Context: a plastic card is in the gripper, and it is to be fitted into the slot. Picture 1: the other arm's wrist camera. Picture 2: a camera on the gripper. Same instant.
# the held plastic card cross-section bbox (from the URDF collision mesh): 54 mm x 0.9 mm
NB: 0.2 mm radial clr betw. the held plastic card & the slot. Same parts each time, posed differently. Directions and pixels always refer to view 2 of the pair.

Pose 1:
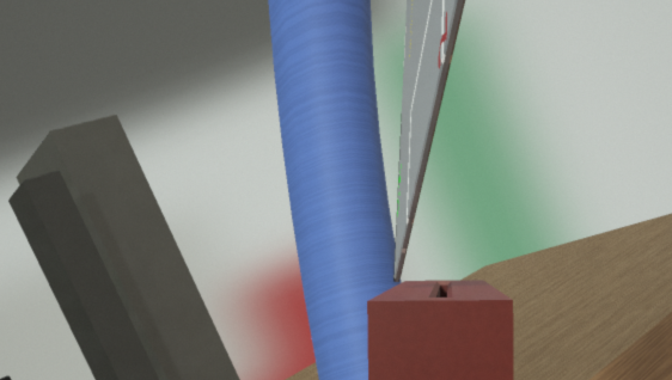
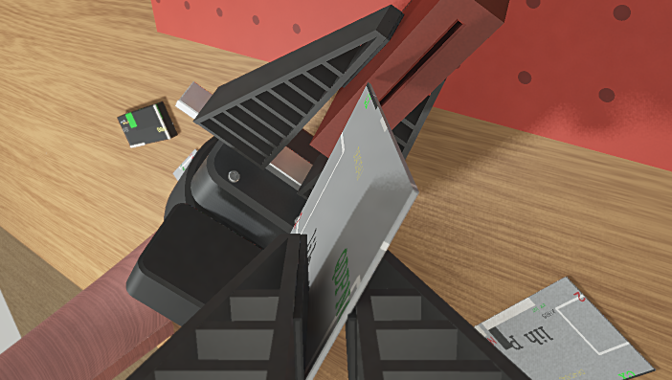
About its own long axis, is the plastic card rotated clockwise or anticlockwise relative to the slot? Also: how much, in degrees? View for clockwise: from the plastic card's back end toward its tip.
10° anticlockwise
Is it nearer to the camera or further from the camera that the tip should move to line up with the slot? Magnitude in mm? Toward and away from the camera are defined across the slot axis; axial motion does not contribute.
22.7 mm nearer
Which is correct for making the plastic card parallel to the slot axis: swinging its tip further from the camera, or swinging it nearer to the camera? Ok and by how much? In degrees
30° nearer
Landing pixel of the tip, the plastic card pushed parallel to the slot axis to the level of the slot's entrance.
(340, 137)

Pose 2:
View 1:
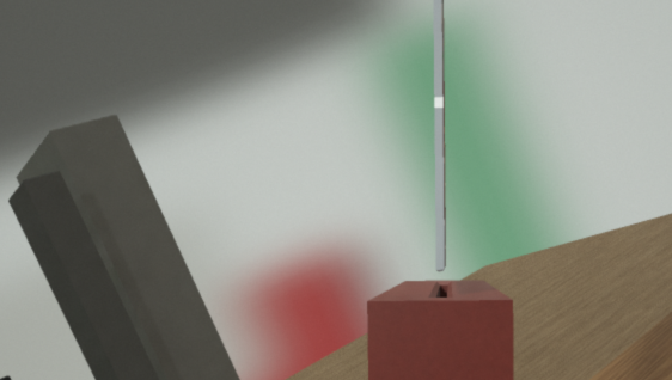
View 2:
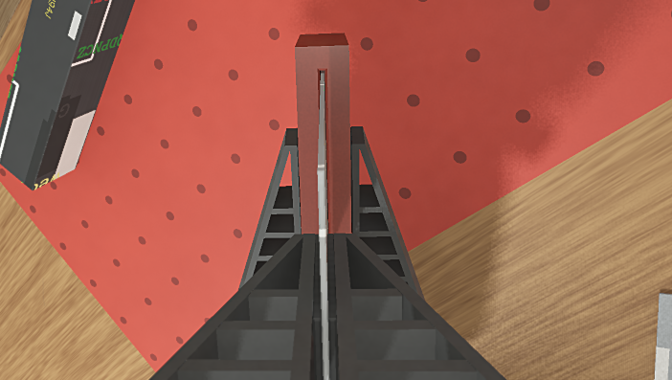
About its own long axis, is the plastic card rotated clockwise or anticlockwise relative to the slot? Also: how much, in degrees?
0°
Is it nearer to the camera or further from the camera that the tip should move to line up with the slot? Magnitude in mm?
0.0 mm
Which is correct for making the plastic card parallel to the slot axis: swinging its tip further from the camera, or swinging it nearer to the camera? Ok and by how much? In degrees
0°
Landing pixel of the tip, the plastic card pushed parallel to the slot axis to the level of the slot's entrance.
(324, 166)

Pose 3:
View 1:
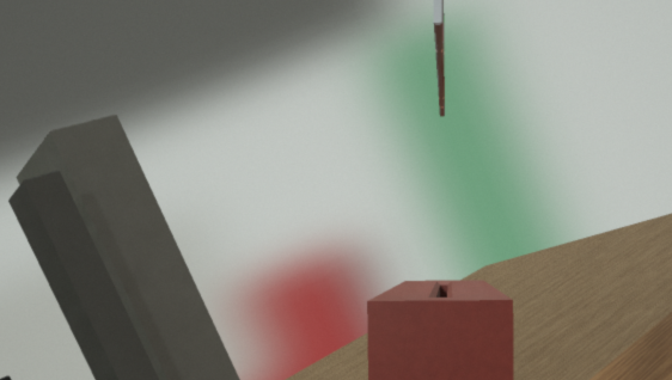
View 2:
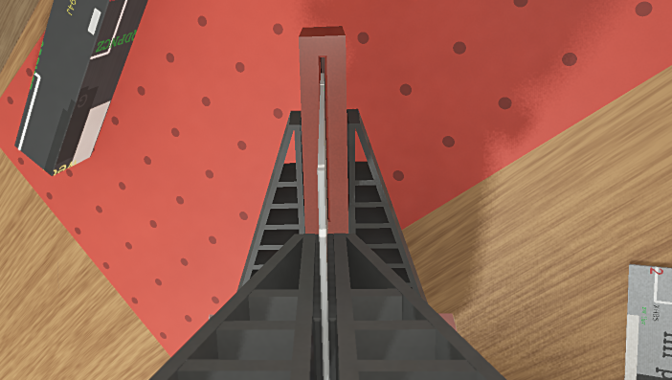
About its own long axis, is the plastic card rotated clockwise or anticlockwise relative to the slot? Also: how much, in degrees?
0°
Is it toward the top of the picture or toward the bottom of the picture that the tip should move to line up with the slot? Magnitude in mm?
0.2 mm up
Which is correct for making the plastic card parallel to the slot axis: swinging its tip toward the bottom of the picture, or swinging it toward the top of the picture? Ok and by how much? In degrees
0°
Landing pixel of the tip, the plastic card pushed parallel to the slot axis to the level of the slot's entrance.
(324, 142)

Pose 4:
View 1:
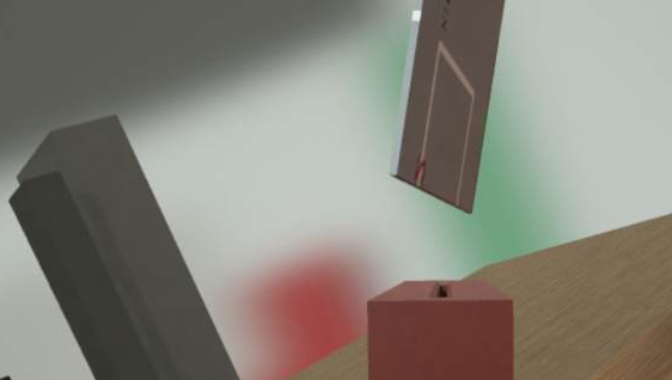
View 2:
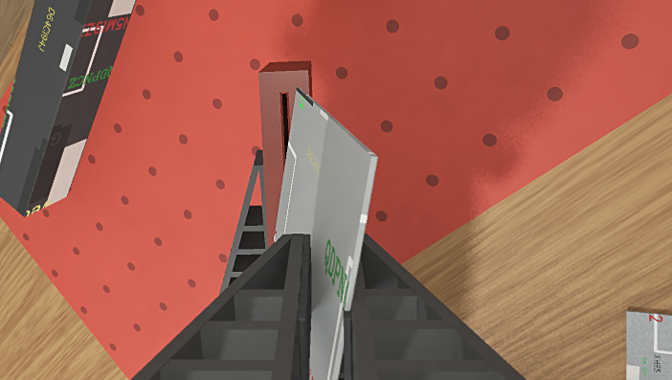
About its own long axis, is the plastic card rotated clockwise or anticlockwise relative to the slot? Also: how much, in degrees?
11° clockwise
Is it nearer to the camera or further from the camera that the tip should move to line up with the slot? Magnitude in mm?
3.8 mm further
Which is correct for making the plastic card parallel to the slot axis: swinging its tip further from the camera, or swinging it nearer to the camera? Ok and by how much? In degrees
2° nearer
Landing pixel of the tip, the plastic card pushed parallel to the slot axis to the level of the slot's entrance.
(286, 170)

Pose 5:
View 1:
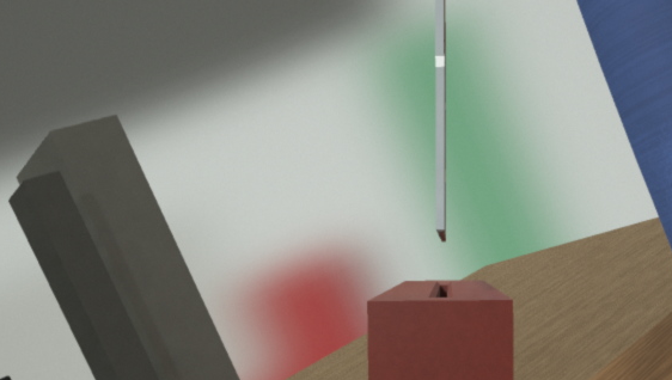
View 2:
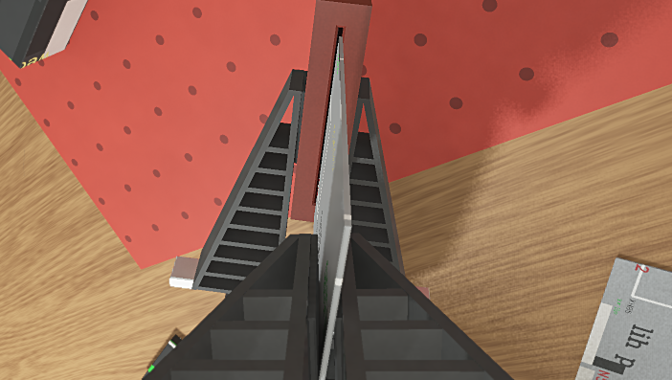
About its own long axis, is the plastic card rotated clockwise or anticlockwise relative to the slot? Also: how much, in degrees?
0°
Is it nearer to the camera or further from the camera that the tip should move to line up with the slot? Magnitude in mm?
0.0 mm
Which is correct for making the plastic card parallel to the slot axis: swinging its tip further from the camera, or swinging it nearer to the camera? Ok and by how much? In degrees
0°
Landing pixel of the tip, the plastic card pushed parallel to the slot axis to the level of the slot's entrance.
(327, 122)
